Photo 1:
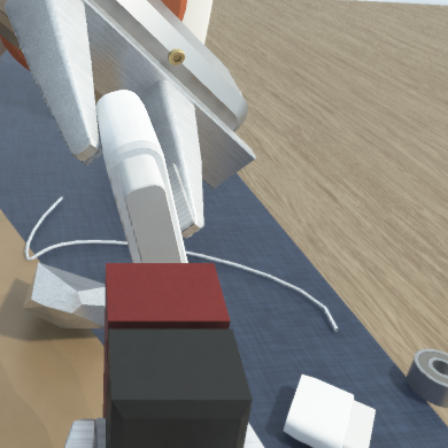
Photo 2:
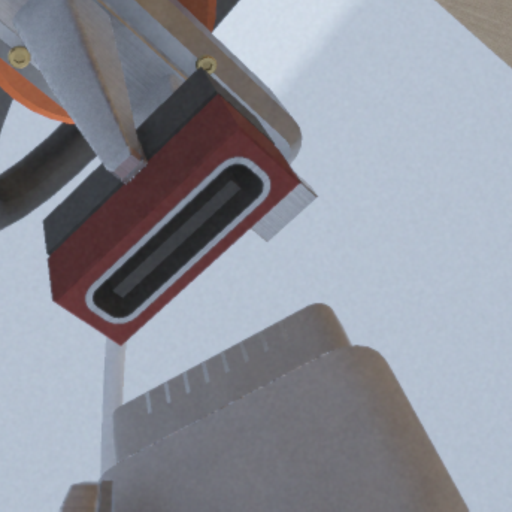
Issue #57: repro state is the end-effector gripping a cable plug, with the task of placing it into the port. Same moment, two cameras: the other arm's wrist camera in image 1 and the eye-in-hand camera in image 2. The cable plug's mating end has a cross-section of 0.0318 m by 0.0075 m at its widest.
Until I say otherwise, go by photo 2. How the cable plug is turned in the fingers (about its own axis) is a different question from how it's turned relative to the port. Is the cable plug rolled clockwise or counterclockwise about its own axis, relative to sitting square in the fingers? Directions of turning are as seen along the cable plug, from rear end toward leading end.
Counterclockwise
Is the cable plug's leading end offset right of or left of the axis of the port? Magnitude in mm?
0 mm
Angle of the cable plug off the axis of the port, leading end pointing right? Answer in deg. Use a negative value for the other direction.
+4
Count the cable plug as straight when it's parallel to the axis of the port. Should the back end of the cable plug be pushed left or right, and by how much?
Right, 4°
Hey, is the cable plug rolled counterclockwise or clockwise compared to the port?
Clockwise
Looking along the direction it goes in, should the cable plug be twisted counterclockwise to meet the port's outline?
Yes.
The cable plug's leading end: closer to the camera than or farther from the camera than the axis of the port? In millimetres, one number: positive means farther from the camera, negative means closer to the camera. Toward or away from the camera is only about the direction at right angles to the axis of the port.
+4
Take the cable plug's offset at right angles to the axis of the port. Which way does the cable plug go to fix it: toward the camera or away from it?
Toward the camera, 4 mm.
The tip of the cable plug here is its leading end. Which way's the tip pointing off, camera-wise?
Away from the camera.
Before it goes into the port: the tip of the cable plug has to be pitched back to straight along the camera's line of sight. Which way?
Toward the lens
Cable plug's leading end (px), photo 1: [160, 254]
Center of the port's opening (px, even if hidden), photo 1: [152, 362]
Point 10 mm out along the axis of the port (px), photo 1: [146, 315]
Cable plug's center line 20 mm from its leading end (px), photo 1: [141, 193]
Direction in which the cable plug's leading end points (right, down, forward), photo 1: [0.09, 0.49, -0.87]
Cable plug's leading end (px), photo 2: [226, 374]
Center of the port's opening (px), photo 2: [176, 243]
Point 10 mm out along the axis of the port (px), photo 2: [192, 284]
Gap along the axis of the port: 24 mm
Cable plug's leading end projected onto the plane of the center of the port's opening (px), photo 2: [184, 262]
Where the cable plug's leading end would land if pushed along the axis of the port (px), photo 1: [176, 354]
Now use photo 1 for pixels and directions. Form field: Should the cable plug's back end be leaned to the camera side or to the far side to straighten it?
The back end should be leaned 2° to the far side.
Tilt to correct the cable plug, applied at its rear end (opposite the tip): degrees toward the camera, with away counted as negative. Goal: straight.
-2°
